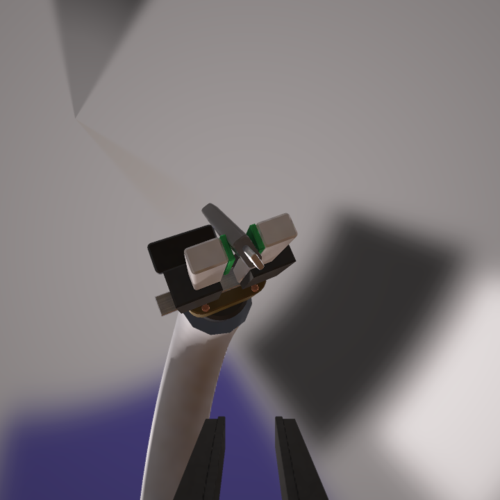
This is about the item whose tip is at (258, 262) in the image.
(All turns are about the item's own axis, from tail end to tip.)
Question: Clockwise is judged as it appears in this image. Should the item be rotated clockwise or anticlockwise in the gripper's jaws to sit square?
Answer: Clockwise
